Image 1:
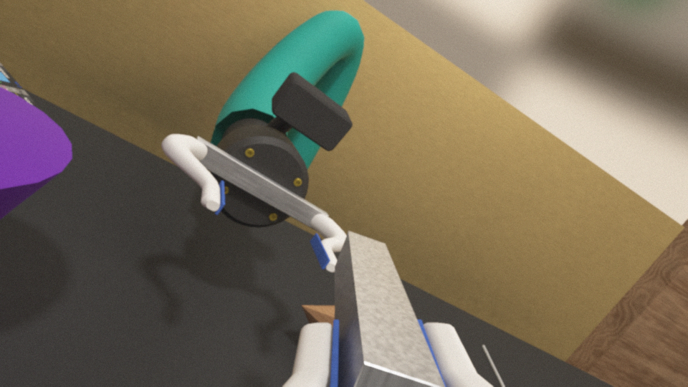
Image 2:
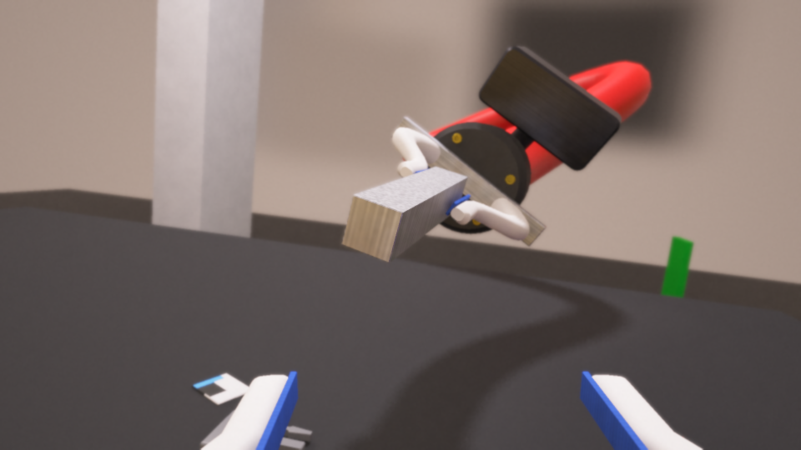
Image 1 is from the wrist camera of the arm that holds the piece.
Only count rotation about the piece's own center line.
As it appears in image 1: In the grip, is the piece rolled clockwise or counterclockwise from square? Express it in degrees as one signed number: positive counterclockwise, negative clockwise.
-20
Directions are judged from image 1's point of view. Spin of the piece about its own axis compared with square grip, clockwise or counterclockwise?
clockwise
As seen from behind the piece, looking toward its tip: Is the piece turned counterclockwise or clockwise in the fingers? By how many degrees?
20° clockwise
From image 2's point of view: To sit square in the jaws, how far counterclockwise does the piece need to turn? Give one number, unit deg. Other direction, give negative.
-20
